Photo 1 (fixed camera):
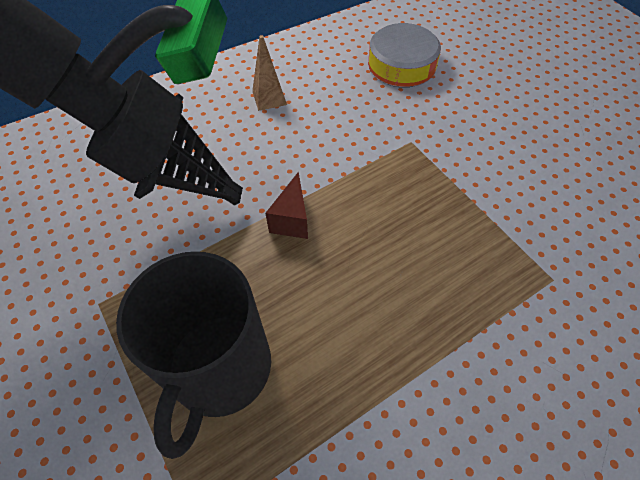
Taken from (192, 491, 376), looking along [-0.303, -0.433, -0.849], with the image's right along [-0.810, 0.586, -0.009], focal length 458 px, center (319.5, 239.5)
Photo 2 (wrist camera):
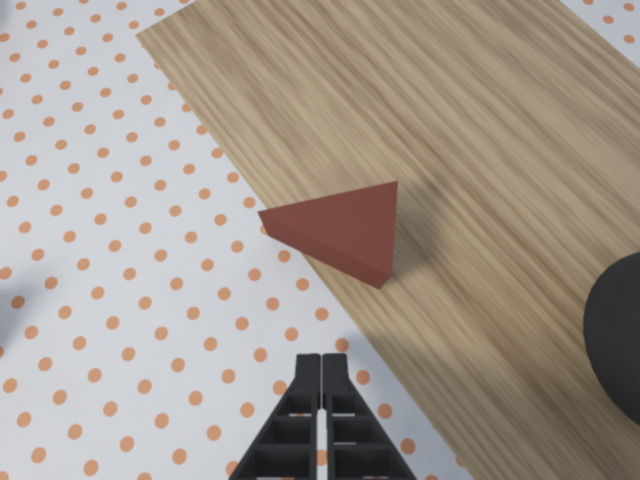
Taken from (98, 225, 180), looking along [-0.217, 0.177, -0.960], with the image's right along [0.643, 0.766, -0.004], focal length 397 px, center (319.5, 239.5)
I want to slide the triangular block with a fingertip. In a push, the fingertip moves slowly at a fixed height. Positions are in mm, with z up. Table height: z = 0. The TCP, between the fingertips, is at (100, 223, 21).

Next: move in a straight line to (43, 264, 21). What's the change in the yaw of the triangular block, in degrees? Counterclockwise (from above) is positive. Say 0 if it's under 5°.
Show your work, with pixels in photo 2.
The push goes from (321, 361) to (308, 192).
In photo 2, it goes mostly up.
The center of mass is at (346, 234).
The push's line passes left of the center of mass.
Pushing up, left of the center of mass, turns it clockwise.
Answer: -45
